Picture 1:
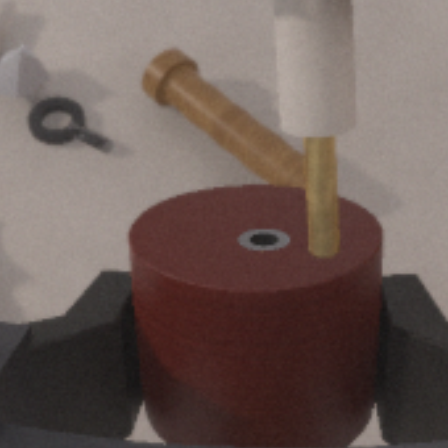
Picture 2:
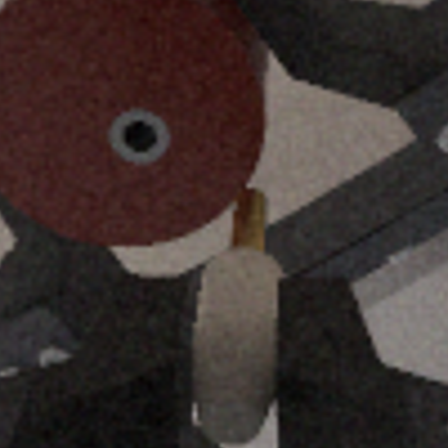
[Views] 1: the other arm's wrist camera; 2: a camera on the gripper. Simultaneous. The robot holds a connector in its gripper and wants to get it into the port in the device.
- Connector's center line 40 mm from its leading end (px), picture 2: (232, 406)
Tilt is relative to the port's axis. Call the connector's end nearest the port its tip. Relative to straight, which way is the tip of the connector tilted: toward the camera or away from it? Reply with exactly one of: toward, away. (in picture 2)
toward
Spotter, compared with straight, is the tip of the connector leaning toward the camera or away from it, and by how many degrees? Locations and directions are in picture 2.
Toward the camera, 3.5°
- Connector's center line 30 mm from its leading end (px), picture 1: (314, 28)
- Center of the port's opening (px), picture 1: (264, 239)
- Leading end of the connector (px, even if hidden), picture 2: (251, 198)
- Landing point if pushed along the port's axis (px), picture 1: (324, 282)
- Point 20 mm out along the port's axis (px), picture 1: (262, 113)
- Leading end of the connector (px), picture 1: (324, 253)
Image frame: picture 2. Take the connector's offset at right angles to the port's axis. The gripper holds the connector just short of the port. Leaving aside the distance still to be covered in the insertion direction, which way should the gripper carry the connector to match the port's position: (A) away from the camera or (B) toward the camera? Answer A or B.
B
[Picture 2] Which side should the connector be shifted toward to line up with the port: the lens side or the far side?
the lens side
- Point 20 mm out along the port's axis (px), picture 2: (119, 211)
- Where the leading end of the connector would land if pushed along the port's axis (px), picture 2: (252, 183)
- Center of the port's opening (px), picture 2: (139, 136)
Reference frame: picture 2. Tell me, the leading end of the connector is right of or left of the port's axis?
Right
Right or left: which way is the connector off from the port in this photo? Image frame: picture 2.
It's off to the right.
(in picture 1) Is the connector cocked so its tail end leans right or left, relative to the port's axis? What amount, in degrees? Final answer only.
Left, 3.0 degrees
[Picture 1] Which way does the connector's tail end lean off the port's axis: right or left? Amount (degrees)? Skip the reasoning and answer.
Left, 3.0 degrees
